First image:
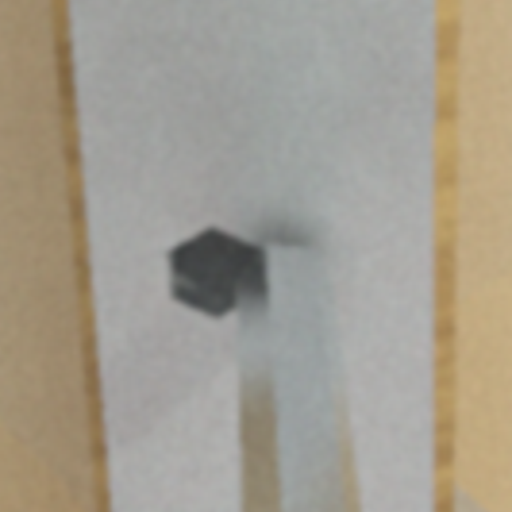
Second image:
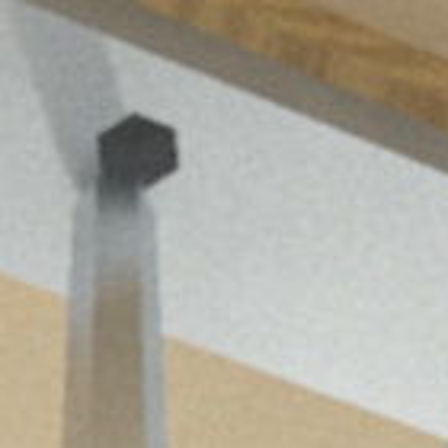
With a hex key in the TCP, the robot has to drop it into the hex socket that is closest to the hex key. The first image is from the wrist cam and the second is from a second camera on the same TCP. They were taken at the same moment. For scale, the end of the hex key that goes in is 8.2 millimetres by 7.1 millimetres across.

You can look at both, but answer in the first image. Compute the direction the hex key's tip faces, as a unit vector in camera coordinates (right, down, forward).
[-0.05, -0.39, 0.92]

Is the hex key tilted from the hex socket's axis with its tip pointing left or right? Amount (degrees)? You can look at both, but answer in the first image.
1.8 degrees left

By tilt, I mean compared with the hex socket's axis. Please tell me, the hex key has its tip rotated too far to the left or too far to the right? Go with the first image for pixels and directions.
Too far to the left.

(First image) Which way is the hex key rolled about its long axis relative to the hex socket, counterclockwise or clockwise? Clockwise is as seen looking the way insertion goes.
counterclockwise

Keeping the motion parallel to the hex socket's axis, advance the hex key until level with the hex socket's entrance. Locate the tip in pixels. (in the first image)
[284, 270]

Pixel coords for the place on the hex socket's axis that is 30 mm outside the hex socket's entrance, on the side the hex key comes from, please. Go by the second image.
[149, 338]

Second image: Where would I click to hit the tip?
[114, 207]

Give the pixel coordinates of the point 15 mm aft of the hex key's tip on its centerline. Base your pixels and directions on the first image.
[292, 389]

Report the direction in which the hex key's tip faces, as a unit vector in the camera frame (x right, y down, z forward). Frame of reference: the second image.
[-0.01, -0.42, 0.91]

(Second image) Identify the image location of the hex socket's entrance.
[138, 152]

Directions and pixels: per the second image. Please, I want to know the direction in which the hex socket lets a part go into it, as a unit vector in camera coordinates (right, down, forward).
[-0.02, -0.39, 0.92]

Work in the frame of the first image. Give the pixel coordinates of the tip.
[284, 280]

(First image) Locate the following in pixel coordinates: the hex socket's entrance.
[214, 273]

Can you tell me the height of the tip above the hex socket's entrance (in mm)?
2

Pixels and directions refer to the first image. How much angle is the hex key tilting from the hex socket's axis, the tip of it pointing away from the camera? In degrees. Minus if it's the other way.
0.2

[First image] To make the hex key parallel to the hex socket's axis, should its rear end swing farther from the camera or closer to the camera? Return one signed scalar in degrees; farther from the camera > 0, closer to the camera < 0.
0.2

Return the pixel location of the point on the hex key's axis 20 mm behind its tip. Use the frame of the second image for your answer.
[114, 336]

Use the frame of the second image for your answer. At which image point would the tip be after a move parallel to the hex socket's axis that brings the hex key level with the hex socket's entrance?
[114, 199]

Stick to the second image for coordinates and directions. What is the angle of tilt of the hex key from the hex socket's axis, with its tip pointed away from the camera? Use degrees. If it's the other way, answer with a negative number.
-1.7

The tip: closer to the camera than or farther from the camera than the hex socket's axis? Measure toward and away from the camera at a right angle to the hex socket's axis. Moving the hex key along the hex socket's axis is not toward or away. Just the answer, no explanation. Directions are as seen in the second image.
farther

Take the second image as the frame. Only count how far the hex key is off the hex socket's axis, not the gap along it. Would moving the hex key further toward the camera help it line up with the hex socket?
Yes
